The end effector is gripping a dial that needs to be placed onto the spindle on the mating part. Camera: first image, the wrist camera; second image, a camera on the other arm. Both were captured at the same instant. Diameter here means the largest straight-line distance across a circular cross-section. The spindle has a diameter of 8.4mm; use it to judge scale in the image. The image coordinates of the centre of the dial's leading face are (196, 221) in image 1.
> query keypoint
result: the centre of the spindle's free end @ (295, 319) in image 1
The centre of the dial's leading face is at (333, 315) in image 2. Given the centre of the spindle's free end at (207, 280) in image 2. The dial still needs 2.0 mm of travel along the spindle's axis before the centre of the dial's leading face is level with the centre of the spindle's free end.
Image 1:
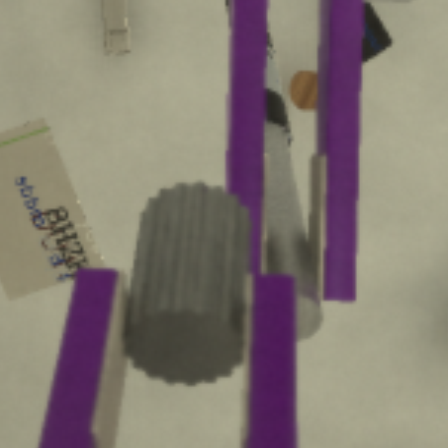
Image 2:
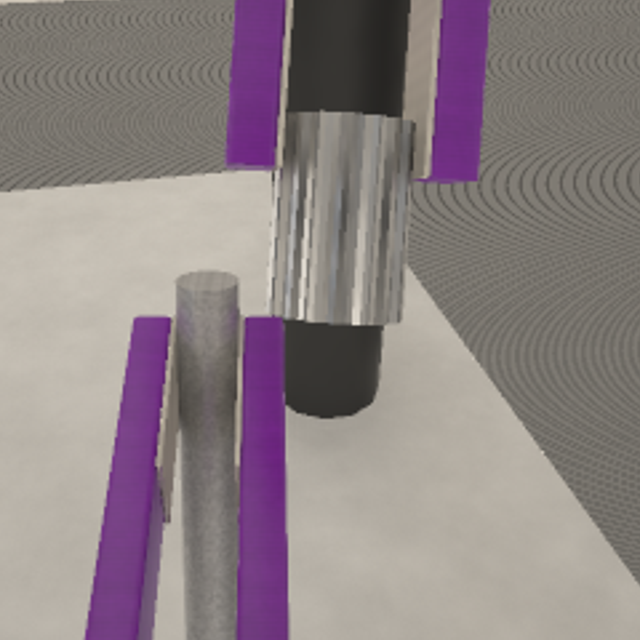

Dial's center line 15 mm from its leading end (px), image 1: (188, 305)
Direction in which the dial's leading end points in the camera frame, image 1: [0.02, -0.66, 0.75]
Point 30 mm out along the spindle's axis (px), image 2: (203, 50)
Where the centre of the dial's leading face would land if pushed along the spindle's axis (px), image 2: (333, 332)
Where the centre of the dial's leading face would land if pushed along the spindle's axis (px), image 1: (196, 214)

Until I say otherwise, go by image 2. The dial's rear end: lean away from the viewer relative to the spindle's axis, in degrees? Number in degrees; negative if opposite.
14

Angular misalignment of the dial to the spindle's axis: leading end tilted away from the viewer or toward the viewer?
Toward

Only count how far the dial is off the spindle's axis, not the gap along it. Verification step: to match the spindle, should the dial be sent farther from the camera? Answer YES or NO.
YES

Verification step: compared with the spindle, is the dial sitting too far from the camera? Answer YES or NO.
NO

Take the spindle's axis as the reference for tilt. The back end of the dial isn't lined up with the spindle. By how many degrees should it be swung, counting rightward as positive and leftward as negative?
-4°

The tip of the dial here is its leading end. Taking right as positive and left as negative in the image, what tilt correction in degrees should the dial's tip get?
4°

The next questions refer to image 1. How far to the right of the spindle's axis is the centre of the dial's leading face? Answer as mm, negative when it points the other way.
-13

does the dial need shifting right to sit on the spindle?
yes
